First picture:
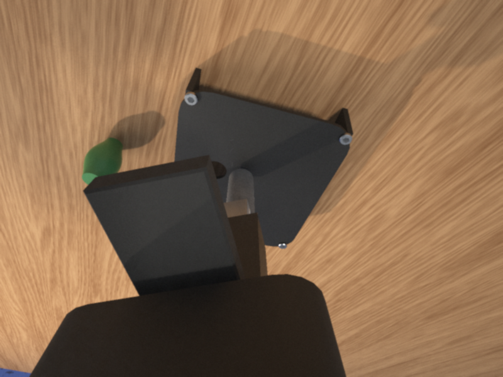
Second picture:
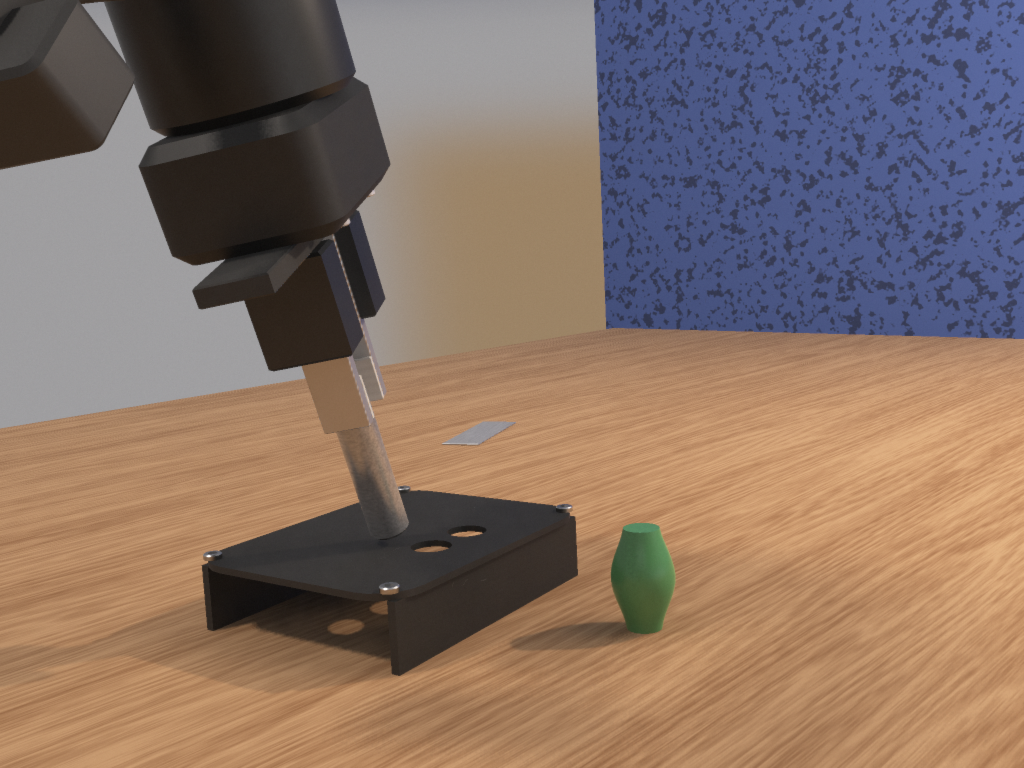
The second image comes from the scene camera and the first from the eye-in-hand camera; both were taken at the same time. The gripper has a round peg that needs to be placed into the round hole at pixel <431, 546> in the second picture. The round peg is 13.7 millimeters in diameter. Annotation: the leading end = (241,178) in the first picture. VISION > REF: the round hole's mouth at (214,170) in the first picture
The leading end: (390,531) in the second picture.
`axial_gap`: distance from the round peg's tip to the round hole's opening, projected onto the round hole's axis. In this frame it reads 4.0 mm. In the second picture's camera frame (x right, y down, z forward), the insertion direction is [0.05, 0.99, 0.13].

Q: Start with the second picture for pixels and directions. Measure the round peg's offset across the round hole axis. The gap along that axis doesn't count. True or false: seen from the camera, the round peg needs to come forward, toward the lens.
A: True
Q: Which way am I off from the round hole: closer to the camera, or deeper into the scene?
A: Deeper into the scene.
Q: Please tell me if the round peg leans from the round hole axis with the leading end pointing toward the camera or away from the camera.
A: away
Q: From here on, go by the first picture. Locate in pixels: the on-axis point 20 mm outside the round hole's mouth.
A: (208,196)
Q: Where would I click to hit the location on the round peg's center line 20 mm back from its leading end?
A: (240,196)
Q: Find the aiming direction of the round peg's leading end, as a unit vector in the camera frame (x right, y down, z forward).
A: [-0.01, -0.49, 0.87]
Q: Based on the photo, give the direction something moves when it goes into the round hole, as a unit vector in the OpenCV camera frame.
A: [0.09, -0.72, 0.69]
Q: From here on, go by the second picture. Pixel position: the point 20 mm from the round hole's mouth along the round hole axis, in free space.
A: (427,487)
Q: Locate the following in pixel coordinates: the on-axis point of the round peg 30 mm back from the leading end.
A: (365,454)
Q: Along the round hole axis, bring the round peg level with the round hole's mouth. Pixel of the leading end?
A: (391,542)
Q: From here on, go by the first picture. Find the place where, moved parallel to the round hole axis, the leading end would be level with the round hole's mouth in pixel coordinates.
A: (241,173)
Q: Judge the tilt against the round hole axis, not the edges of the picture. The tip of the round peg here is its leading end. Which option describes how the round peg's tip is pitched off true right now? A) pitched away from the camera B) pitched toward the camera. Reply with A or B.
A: A
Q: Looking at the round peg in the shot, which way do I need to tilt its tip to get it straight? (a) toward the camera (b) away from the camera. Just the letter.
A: a
